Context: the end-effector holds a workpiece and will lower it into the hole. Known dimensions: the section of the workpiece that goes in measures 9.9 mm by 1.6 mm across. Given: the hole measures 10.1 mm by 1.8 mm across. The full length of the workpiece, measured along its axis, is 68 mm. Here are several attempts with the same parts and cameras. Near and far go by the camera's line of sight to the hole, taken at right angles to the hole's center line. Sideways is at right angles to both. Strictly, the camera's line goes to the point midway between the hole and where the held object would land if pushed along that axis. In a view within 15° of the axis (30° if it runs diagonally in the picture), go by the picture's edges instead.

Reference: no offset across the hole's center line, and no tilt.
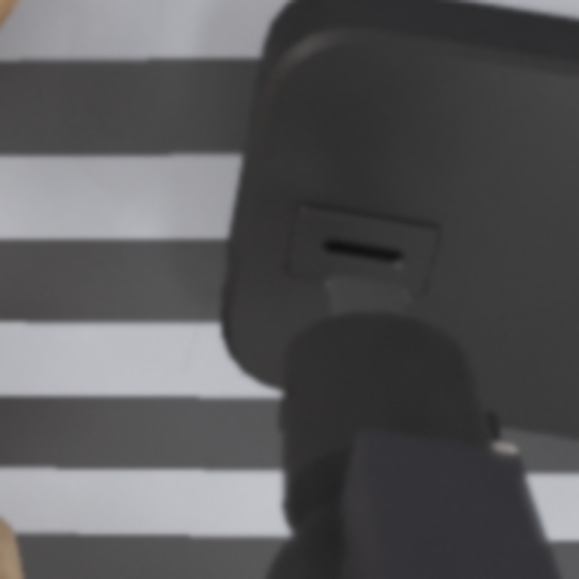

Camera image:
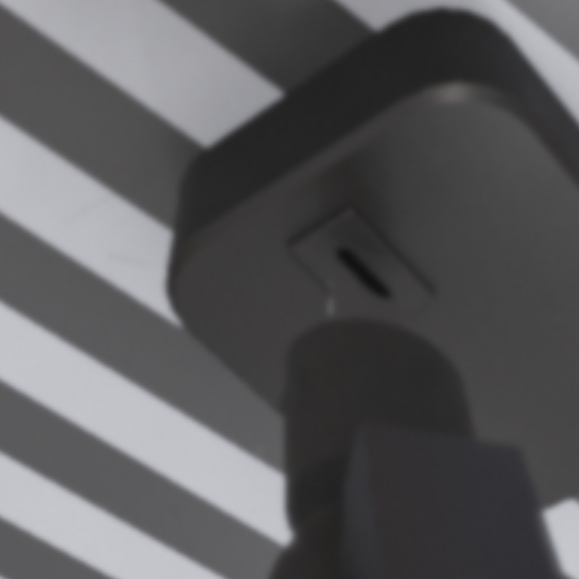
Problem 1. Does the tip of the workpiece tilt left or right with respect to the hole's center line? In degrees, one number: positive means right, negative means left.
-1
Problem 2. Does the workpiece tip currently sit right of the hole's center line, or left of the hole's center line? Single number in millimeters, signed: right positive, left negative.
0.0

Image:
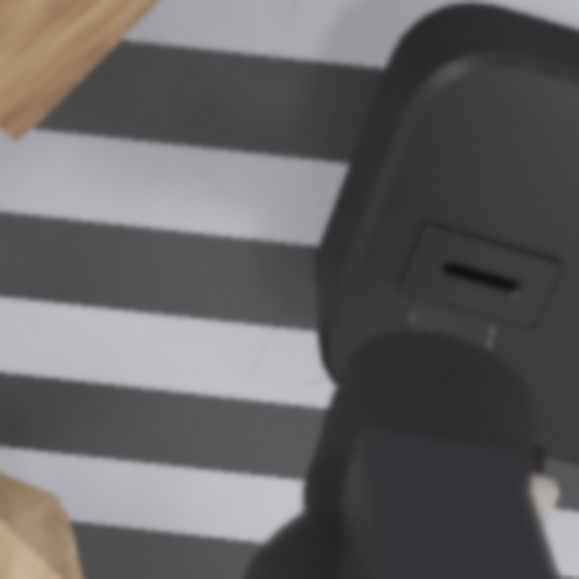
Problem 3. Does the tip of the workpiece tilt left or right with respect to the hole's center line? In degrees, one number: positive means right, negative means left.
11
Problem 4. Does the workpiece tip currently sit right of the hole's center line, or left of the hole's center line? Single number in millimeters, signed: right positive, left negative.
-4.7

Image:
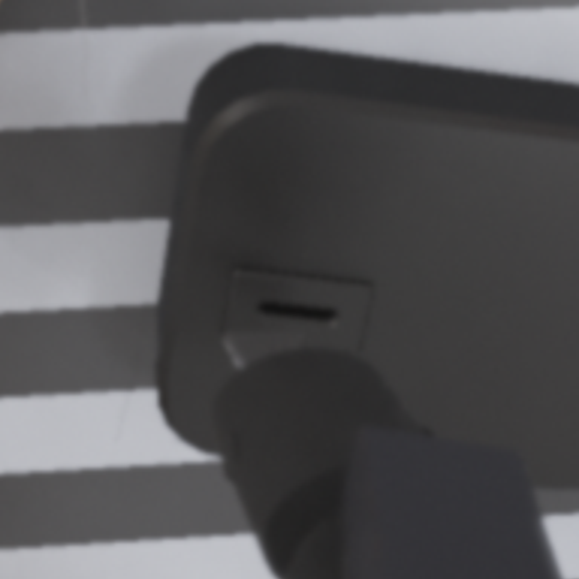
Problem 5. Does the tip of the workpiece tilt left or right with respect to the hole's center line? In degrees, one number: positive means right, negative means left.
-11
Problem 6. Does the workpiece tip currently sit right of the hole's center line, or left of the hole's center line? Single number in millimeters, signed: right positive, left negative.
-5.1

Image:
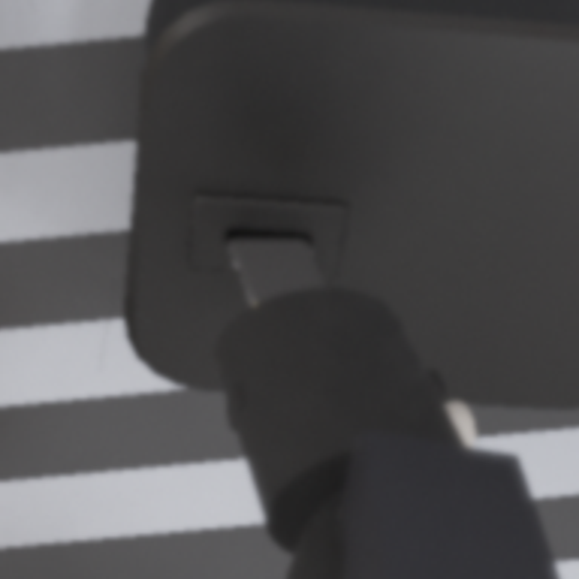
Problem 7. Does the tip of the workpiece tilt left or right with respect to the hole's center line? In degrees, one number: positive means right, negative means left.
-10
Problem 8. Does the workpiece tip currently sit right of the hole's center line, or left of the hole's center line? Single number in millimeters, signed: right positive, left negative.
-0.1

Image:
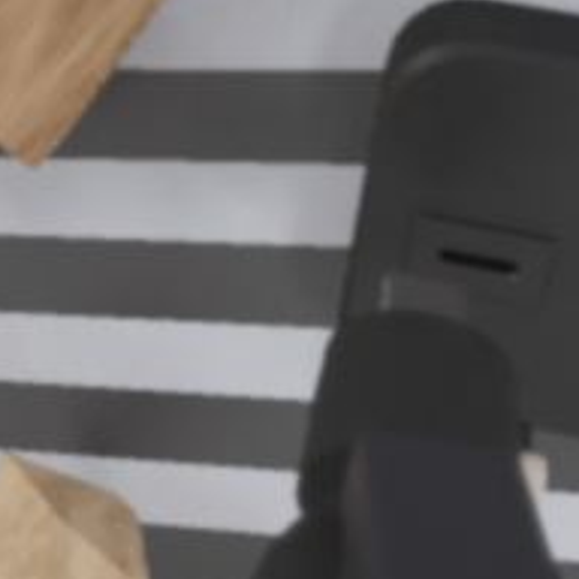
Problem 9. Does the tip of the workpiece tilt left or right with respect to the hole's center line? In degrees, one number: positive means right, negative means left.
1
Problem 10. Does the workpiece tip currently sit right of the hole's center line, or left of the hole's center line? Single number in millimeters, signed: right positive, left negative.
-6.4

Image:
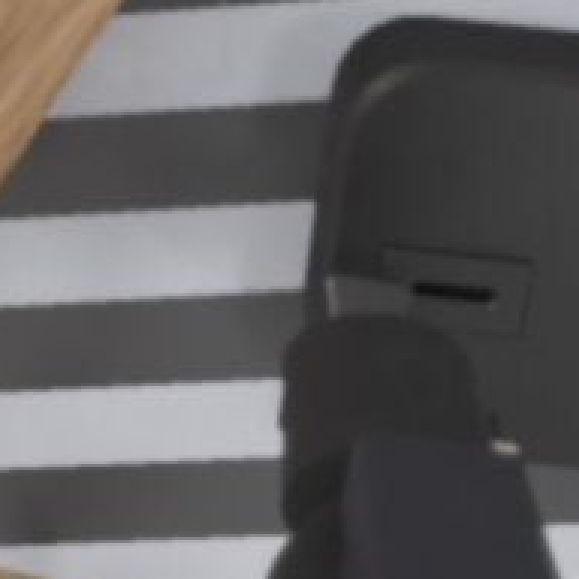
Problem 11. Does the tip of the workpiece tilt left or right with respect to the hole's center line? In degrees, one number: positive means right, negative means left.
1
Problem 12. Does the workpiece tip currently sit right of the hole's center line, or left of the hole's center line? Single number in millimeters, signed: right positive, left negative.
-10.1

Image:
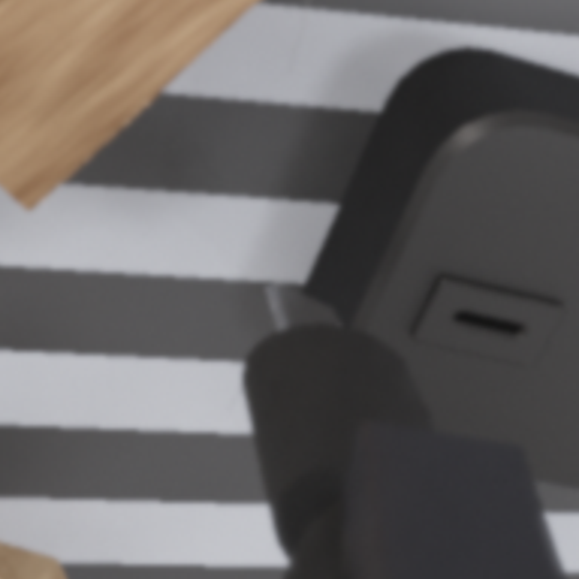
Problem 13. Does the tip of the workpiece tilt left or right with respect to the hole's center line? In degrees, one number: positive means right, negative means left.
-2
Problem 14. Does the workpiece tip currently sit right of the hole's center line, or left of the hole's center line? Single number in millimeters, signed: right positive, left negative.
-20.9
